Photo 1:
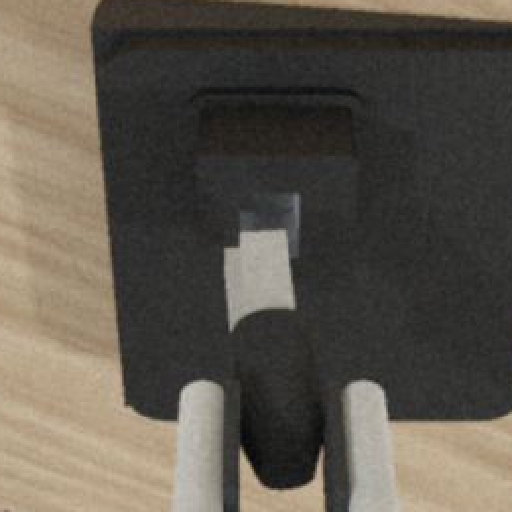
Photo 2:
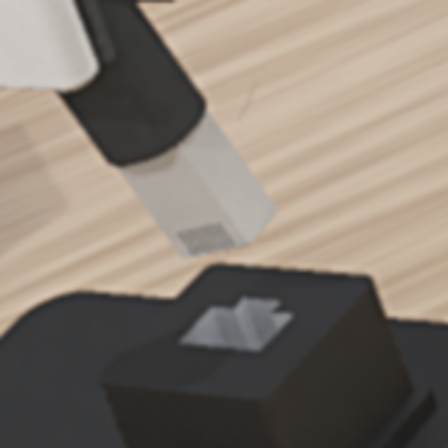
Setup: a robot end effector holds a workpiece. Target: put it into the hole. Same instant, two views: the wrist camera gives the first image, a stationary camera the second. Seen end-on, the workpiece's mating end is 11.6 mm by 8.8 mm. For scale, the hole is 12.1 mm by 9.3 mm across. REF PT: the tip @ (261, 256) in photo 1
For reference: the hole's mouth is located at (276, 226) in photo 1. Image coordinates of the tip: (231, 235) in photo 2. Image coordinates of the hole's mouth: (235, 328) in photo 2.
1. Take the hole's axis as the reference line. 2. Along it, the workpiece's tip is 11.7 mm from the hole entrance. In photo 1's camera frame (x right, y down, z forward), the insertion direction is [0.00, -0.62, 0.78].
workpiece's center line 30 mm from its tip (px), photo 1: (281, 425)
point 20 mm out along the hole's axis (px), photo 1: (278, 302)
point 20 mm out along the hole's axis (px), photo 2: (181, 186)
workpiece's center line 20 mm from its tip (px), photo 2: (135, 102)
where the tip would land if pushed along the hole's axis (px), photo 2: (262, 318)
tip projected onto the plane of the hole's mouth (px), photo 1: (261, 214)

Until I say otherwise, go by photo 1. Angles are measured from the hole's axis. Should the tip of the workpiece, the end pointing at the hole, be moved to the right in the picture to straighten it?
Yes

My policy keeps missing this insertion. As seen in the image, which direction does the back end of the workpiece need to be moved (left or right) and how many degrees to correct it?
Left, 5 degrees

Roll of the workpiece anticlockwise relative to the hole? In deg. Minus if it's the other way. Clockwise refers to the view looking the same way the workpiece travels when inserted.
0

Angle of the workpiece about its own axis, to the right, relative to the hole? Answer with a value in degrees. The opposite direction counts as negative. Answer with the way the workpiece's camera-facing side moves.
0

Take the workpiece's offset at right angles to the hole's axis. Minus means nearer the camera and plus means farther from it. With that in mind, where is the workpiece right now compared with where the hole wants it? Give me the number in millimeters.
-2.4 mm

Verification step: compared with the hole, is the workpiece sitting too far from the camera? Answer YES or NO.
NO

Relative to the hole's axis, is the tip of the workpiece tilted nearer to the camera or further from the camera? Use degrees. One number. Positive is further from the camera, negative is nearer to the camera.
-15

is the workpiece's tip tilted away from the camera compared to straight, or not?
no
